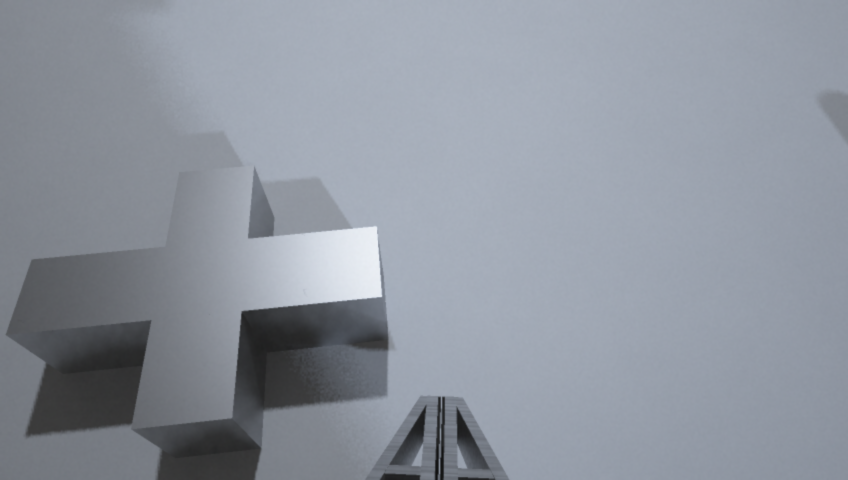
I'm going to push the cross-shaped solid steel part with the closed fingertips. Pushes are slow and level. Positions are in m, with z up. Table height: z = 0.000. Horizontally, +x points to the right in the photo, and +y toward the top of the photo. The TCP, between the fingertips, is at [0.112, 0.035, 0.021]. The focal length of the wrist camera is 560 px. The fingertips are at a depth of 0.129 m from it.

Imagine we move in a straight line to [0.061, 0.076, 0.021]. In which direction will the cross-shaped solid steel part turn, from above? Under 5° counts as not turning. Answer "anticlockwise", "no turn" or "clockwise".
anticlockwise

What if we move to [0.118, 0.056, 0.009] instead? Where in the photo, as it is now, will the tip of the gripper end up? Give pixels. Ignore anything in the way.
[463, 348]

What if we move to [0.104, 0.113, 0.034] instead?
[412, 129]

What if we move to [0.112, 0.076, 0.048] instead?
[439, 198]
